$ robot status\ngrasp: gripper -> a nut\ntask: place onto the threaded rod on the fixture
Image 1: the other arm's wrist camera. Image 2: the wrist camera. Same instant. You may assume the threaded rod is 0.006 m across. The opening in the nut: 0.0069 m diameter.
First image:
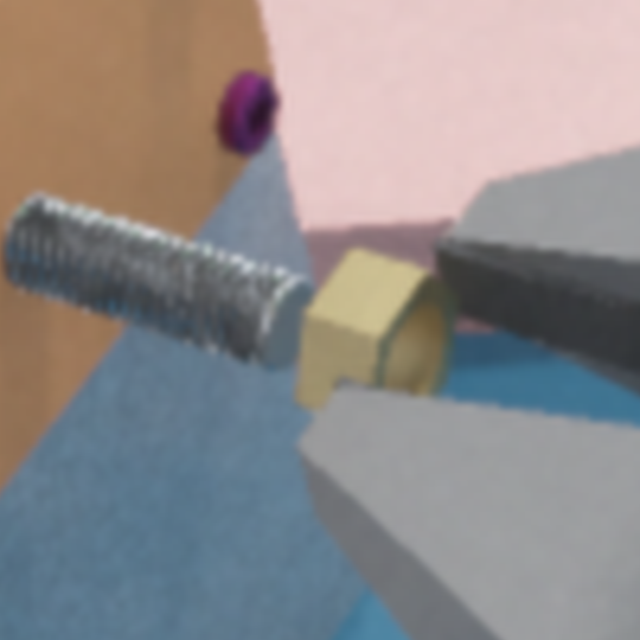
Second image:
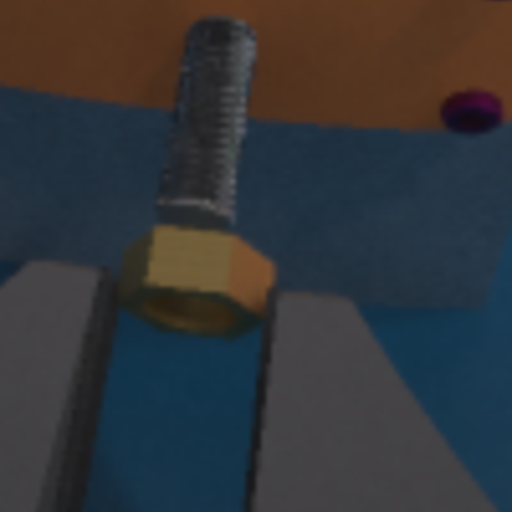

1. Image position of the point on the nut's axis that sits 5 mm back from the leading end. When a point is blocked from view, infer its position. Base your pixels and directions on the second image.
(190, 312)
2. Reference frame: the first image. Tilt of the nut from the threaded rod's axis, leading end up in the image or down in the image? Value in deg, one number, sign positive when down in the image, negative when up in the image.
0
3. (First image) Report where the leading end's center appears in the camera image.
(338, 335)
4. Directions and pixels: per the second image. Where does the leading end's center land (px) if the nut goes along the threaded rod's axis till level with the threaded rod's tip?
(204, 224)
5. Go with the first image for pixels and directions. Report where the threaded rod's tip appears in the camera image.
(290, 326)
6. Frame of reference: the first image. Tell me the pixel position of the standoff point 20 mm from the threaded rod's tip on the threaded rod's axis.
(593, 424)
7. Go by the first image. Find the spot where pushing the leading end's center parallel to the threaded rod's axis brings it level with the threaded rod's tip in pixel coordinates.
(298, 322)
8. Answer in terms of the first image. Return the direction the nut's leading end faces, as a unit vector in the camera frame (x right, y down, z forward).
[-0.91, -0.30, 0.30]
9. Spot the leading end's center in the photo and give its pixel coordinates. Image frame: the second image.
(199, 254)
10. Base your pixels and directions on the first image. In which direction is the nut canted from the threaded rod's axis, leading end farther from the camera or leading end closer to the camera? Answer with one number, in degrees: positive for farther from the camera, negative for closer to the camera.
0
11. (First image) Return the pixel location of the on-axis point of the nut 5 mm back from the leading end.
(413, 359)
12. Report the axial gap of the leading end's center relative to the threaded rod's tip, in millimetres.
2.7 mm
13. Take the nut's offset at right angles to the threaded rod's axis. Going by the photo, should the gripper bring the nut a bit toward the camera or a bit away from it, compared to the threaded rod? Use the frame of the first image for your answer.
A bit toward the camera, 0.9 mm.
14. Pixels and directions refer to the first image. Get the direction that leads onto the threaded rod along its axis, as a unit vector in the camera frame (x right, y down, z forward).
[-0.91, -0.30, 0.30]
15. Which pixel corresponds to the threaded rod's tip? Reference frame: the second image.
(192, 219)
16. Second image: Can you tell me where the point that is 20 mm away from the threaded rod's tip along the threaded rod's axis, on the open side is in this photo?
(155, 461)
